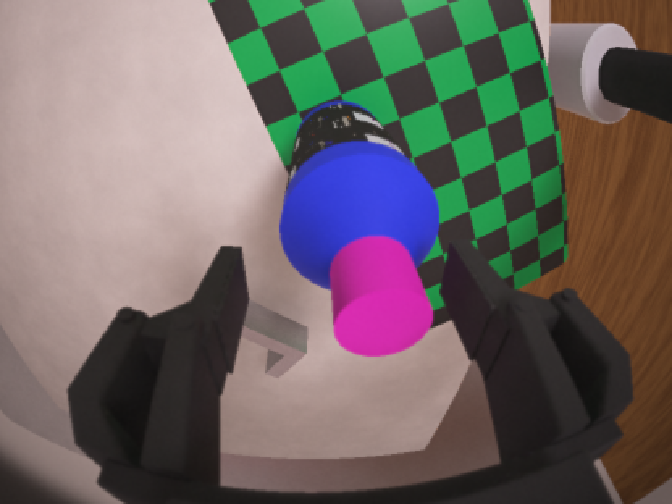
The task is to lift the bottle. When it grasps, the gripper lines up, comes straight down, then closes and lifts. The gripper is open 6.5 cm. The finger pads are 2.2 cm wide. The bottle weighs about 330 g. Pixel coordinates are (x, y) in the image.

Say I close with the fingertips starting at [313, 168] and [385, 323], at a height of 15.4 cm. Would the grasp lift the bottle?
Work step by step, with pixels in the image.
Way in: clear.
The fingers overlap it by 2.0 cm from their tips.
Width at the pads: 2.9 cm
Once gripped, the pads press on it head-on.
Weight: about 330 g
Center of mass: [349, 183], 0.3 cm horizontally from the middle of where it's gripped
The pads can hold that.
Answer: Yes.
